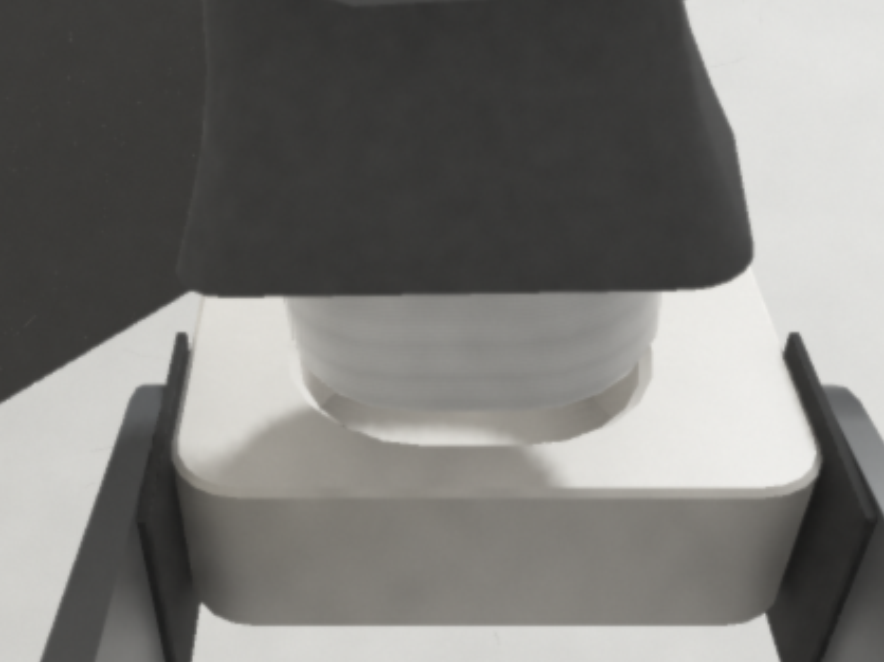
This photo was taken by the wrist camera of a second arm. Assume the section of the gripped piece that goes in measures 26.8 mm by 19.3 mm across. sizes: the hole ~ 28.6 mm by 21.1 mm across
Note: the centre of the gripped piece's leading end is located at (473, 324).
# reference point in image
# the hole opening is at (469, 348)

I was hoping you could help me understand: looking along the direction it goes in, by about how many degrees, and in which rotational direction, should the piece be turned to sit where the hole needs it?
7° counterclockwise

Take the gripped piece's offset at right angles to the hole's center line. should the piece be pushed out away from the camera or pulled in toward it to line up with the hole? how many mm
pushed out away from the camera, 8.3 mm

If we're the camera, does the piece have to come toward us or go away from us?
away from us

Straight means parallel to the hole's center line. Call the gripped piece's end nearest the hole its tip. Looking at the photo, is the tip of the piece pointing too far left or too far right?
It's pointing too far right.

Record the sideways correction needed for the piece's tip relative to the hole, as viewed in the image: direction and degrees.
Left, 7°

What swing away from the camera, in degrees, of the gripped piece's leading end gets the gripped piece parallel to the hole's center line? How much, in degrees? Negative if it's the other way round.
-1

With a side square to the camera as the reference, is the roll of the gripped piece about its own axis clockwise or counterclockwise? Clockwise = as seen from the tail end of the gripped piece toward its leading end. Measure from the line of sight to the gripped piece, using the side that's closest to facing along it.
Clockwise

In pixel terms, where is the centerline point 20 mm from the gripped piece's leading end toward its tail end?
(451, 78)

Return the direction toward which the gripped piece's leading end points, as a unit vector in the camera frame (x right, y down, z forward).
[0.12, 0.75, 0.66]

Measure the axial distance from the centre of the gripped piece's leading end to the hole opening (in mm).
9.3 mm

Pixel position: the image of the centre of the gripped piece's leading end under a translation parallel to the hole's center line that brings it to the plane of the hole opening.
(468, 416)
